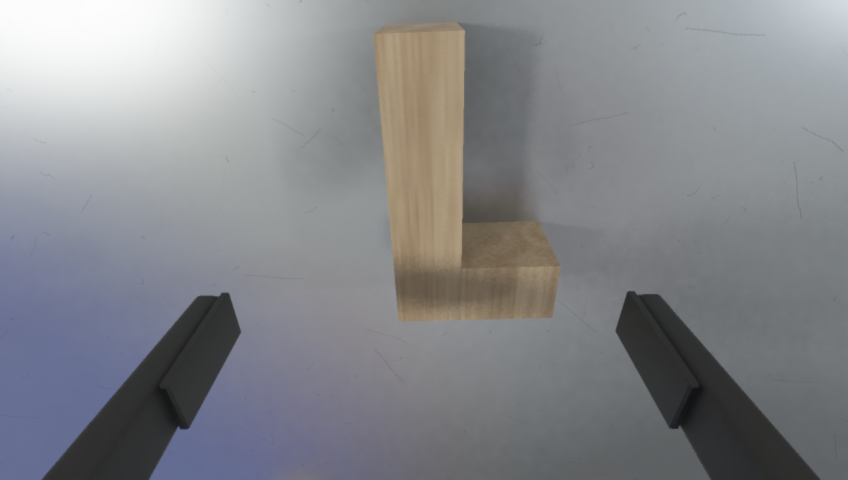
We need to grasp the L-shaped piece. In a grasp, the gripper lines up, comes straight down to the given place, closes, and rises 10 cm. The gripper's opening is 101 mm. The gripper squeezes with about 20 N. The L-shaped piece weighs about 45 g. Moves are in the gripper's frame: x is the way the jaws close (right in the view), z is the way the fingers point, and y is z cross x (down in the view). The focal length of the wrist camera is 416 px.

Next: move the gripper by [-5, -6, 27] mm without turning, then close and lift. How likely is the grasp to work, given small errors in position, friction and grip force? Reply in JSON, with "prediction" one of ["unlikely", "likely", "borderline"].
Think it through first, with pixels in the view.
Open fingertips: [248, 241] and [573, 239]
Their height above the table: 26 mm
Way in: clear.
The fingers overlap it by 4 mm from their tips.
Width at the pads: 21 mm
Once gripped, the pads press on it head-on.
Weight: about 45 g
Center of mass: [446, 207], 9 mm horizontally from the middle of where it's gripped
The pads can hold that.
Answer: {"prediction": "likely"}
